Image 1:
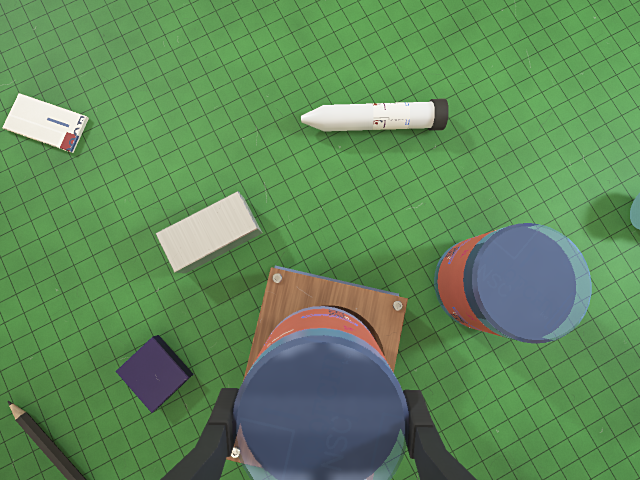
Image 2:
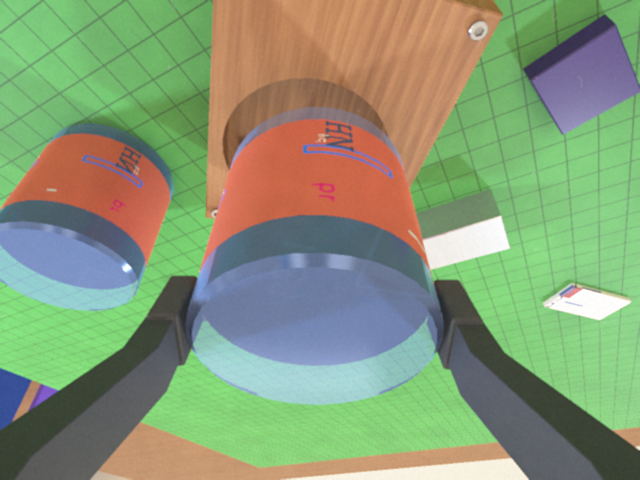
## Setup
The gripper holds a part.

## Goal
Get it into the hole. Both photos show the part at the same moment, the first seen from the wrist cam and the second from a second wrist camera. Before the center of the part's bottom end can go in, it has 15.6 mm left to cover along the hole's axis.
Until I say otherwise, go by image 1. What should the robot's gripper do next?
Tilt the part's rear end 6.2 degrees up in the image, pivoting on its leading end. Shift the part 5 mm right and 2 mm down in the image. Then guide it straight in.
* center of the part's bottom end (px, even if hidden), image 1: (321, 364)
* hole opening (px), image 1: (329, 361)
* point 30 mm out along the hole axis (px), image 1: (330, 373)
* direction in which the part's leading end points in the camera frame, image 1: [0.01, 0.02, 1.00]
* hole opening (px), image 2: (306, 156)
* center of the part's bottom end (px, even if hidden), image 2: (317, 186)
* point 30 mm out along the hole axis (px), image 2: (302, 210)
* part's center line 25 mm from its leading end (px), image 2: (316, 230)
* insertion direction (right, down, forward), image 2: [0.02, -0.76, 0.65]
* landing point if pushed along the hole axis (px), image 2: (318, 159)
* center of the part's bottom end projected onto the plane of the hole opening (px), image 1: (320, 359)
